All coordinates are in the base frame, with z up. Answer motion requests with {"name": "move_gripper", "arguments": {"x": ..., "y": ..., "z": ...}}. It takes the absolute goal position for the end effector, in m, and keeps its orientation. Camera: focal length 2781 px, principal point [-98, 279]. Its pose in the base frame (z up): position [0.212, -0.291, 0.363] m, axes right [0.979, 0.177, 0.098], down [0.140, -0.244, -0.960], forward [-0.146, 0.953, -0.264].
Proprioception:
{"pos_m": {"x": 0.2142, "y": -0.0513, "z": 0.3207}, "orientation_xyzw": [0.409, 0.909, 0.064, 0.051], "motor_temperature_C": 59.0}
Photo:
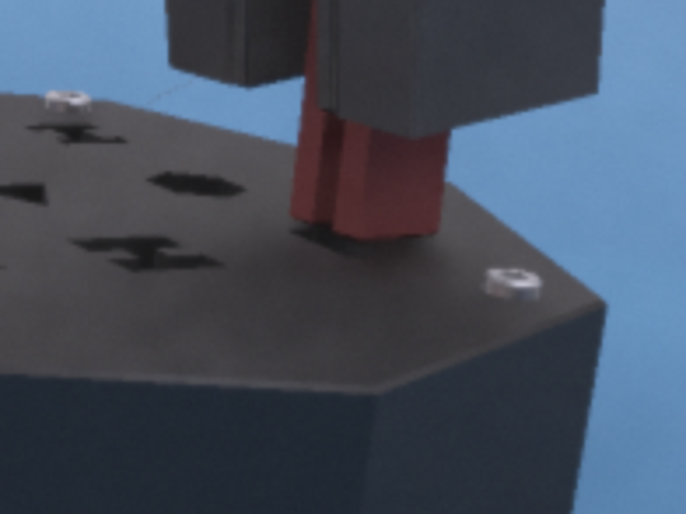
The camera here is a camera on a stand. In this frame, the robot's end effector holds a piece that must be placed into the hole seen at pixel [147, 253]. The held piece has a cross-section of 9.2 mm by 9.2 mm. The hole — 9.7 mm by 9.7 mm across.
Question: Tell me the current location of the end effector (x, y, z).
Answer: {"x": 0.2142, "y": -0.0513, "z": 0.3207}

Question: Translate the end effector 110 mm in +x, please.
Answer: {"name": "move_gripper", "arguments": {"x": 0.3242, "y": -0.0513, "z": 0.3207}}
